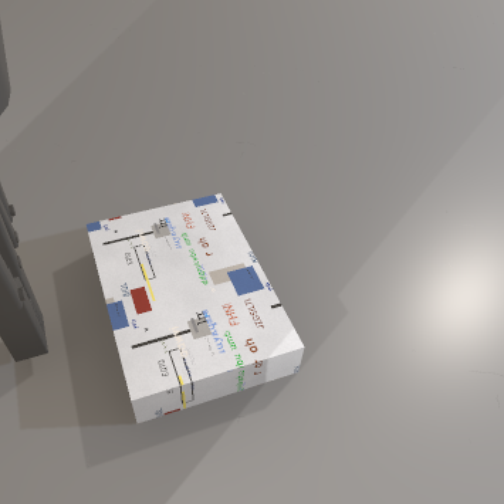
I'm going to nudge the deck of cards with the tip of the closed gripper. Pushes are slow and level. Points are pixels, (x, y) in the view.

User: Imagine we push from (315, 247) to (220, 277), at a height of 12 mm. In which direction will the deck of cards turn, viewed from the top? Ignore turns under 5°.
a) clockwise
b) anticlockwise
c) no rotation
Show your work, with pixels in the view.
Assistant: In the view, it goes mostly left.
The center of mass is at (184, 292).
The push's line passes through the center of mass.
Pushing left, through the center of mass, slides it with almost no turn.
Answer: c
